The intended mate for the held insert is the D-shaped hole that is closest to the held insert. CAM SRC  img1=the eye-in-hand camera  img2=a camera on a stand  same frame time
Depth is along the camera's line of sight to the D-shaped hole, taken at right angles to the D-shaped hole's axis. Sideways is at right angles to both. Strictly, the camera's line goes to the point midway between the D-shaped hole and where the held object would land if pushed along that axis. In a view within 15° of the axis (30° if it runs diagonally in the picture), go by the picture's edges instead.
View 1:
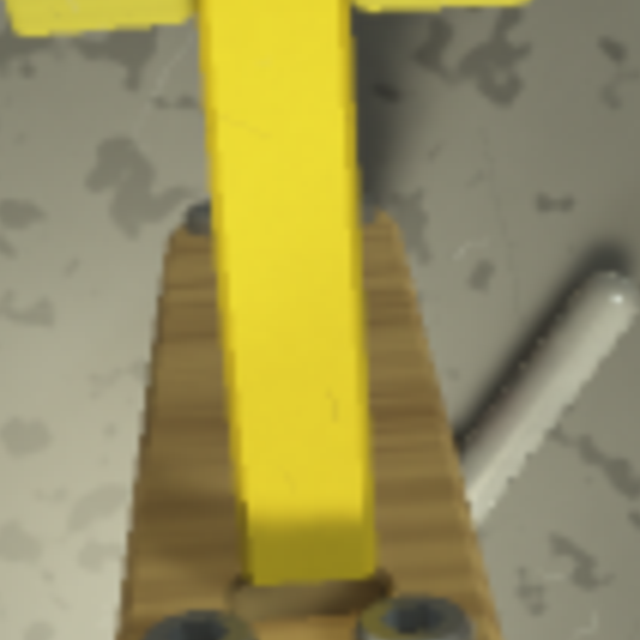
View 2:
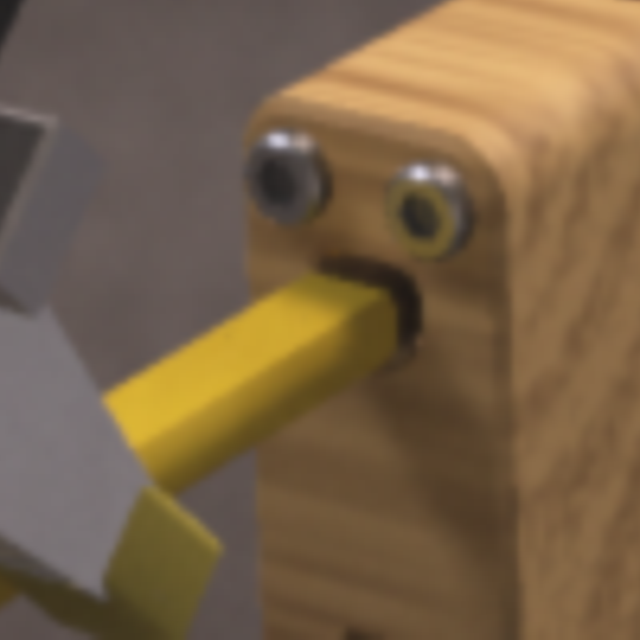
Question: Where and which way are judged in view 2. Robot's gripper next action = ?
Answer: It's lined up and straight, so slide it straight in.
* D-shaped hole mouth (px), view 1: [309, 590]
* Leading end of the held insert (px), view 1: [308, 564]
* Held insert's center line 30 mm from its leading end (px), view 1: [278, 88]
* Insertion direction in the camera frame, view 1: [0.03, 0.86, 0.51]
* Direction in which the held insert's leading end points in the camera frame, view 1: [0.03, 0.86, 0.51]
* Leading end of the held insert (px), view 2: [350, 314]
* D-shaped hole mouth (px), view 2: [365, 303]
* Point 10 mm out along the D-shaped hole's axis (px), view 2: [283, 353]
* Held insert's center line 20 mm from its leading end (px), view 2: [181, 418]
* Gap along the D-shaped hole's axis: 2 mm
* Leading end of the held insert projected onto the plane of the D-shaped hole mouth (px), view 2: [364, 305]
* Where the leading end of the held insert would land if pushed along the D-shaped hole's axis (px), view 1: [310, 588]
